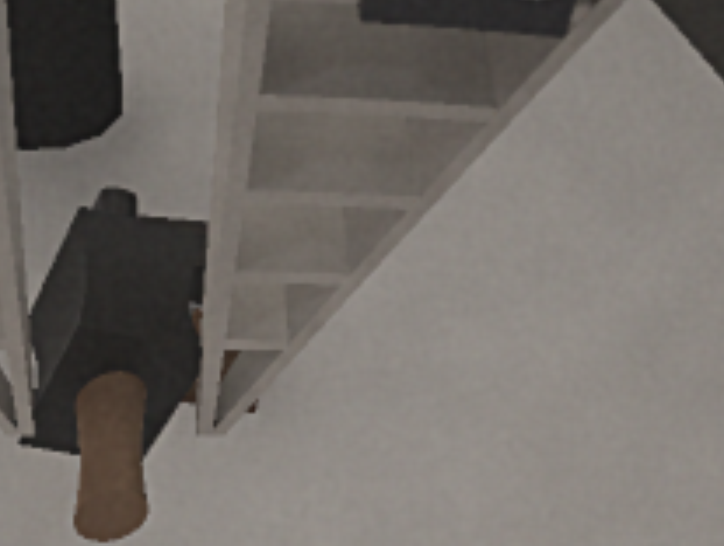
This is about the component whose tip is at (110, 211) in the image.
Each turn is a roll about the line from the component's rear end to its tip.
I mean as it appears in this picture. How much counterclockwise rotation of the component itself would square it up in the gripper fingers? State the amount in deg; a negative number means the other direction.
19
